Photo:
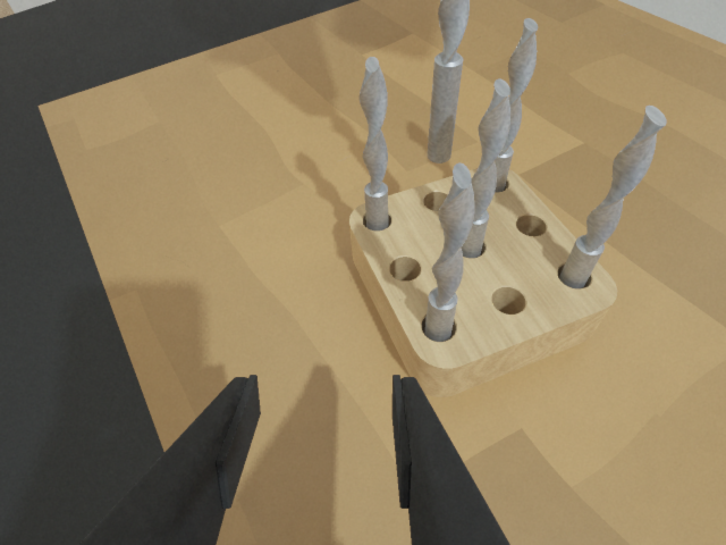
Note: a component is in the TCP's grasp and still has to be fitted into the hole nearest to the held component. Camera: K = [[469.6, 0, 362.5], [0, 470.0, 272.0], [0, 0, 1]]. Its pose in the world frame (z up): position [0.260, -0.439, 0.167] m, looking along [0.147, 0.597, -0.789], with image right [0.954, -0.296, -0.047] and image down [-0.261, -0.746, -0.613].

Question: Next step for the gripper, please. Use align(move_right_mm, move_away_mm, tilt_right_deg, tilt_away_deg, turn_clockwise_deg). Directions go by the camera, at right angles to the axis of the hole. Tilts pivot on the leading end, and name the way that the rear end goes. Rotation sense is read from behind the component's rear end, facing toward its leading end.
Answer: align(1.4, -0.1, 0, 0, 0)
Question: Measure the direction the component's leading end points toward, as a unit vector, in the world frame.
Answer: [0.00, 0.00, -1.00]
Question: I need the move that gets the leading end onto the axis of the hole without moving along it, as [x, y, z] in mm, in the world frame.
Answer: [1.2, -0.8, 0.0]
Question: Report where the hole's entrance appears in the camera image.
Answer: [437, 200]
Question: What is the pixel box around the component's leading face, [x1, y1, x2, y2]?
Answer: [429, 151, 448, 163]
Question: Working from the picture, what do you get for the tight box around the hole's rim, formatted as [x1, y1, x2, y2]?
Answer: [423, 191, 451, 210]
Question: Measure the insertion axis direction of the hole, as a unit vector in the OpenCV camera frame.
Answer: [0.05, 0.61, 0.79]
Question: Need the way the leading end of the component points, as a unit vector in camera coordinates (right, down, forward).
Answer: [0.05, 0.61, 0.79]
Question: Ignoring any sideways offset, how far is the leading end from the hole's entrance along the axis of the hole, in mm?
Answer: 25 mm
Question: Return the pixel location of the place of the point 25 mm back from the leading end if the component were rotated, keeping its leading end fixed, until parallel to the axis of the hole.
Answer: [443, 105]
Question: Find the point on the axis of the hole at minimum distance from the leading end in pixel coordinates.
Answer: [442, 157]
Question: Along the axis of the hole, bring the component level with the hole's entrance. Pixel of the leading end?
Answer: [434, 200]
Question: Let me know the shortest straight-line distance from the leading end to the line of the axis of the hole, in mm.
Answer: 1 mm
